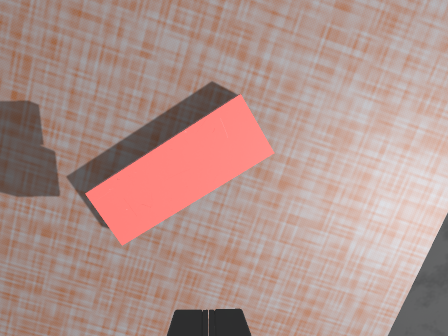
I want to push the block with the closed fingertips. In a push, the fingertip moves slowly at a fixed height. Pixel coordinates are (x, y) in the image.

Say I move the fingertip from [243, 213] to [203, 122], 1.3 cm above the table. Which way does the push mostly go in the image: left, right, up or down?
up

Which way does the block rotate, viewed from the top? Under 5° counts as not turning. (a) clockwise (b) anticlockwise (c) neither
b
